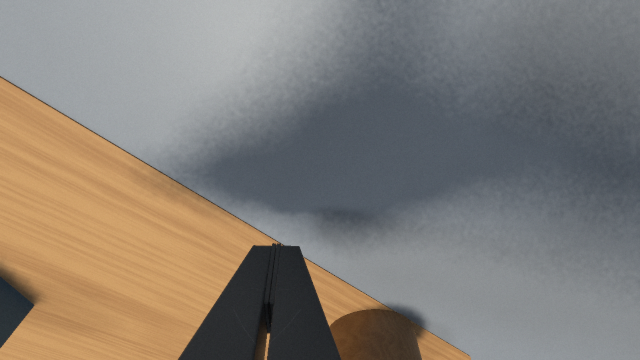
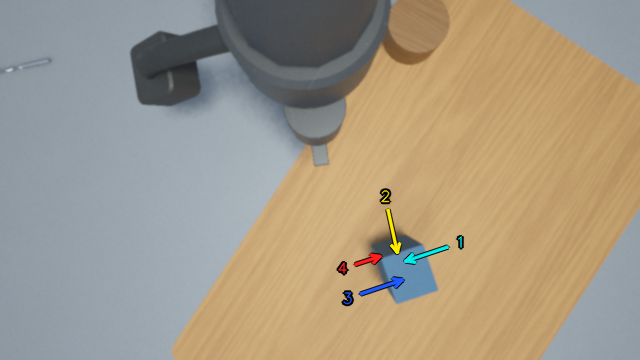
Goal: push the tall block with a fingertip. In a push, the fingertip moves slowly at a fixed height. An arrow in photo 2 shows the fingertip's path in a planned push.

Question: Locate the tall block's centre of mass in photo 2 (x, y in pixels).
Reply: (401, 266)
